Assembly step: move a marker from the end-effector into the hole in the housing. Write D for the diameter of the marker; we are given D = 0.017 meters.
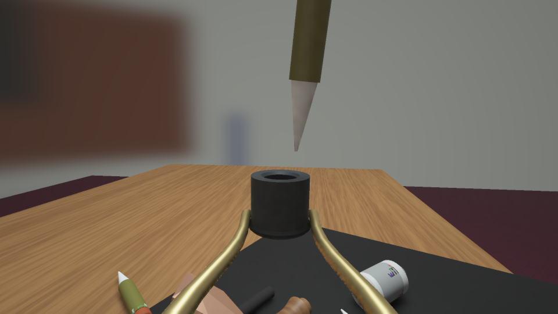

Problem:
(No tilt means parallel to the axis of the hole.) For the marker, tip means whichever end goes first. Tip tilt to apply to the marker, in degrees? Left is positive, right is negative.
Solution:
-5°

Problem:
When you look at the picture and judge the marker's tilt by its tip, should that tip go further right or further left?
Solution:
The tip should go further right.

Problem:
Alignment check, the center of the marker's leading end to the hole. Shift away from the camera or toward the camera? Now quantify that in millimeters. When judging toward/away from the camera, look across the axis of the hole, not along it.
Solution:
Hard to tell from this view: somewhere between 10.0 mm toward and 2.0 mm away. I'd look again from closer, or from another side.

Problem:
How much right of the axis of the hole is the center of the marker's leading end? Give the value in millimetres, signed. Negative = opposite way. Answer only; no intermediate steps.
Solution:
8.9

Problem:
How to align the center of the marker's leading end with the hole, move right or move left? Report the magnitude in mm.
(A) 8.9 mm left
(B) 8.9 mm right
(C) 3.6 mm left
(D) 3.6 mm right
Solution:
A

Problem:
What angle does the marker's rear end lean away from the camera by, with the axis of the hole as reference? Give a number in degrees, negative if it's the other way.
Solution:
-10

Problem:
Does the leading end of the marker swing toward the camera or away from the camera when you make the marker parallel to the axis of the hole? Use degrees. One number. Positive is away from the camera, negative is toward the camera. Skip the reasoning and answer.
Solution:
-10
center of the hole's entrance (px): [280, 175]
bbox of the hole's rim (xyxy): [263, 171, 297, 179]
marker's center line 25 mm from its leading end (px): [301, 108]
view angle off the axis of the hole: 78 deg
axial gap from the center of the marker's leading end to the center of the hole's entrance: 14.3 mm
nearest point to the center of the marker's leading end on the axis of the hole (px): [280, 151]
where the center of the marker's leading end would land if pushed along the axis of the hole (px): [295, 174]
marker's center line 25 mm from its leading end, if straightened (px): [296, 108]
